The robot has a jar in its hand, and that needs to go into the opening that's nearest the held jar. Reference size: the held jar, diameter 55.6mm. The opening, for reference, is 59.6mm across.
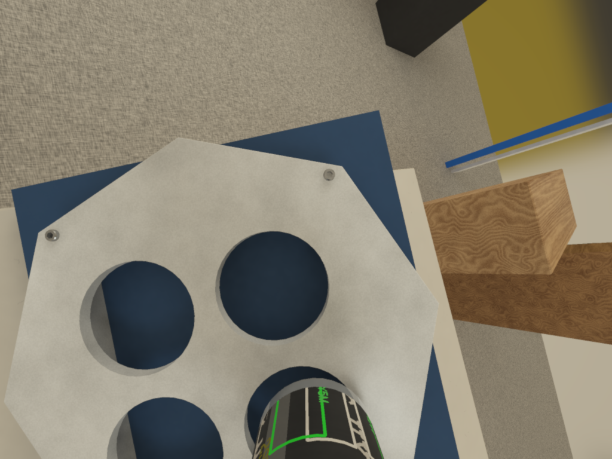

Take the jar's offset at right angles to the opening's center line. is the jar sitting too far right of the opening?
yes
